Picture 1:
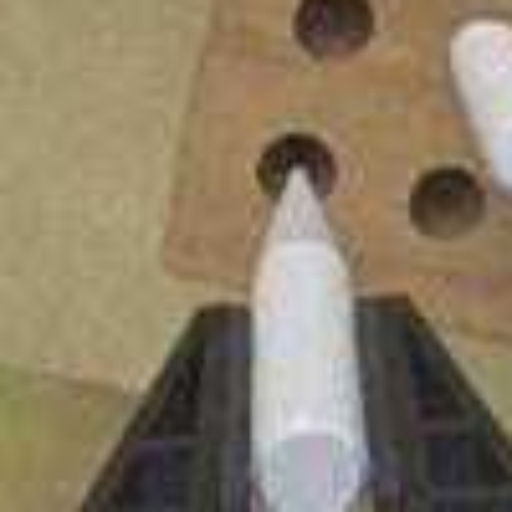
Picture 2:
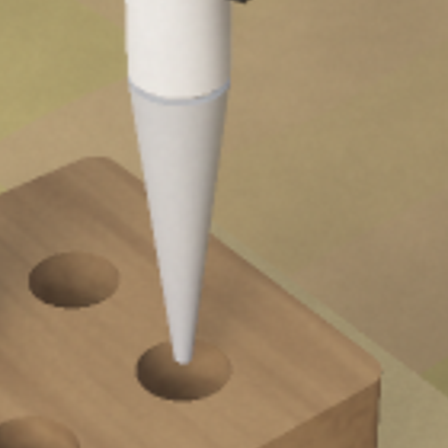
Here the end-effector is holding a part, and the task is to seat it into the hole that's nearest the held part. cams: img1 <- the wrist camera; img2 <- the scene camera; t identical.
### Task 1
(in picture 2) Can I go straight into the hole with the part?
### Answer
Yes. It's lined up and straight, so slide it straight in.
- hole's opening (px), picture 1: (297, 171)
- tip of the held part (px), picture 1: (297, 176)
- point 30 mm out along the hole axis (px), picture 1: (300, 254)
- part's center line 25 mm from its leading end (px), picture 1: (300, 244)
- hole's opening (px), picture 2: (183, 369)
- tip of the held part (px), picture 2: (183, 357)
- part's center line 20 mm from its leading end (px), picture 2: (181, 211)
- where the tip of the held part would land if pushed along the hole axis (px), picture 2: (183, 369)
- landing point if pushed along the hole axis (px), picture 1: (297, 172)
